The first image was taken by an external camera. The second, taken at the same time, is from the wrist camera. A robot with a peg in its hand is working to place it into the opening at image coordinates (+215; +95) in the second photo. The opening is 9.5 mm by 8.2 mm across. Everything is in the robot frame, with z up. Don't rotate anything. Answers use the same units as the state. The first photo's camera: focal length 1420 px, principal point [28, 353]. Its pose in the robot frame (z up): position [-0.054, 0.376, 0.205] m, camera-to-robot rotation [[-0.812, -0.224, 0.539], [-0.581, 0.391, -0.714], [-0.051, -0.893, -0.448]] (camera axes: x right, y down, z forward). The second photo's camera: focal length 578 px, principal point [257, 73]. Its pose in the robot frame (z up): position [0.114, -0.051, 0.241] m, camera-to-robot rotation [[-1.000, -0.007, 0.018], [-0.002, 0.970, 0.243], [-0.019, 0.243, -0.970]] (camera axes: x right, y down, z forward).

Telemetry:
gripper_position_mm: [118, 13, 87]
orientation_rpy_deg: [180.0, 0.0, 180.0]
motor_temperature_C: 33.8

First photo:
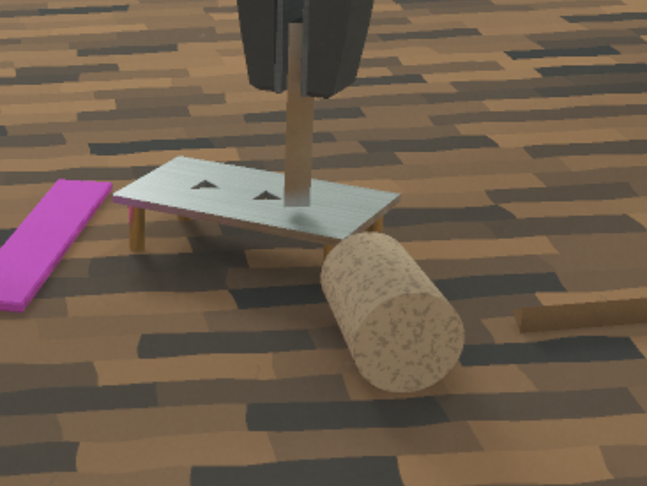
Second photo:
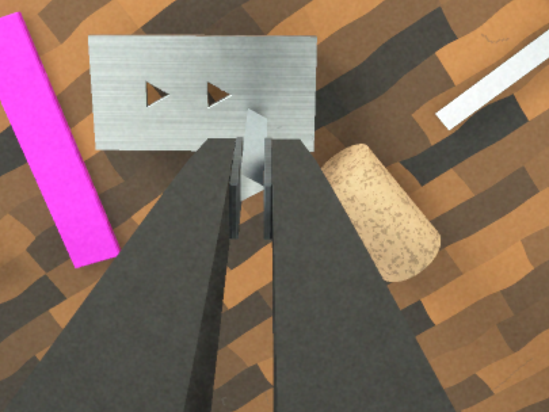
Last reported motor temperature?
33.8 C
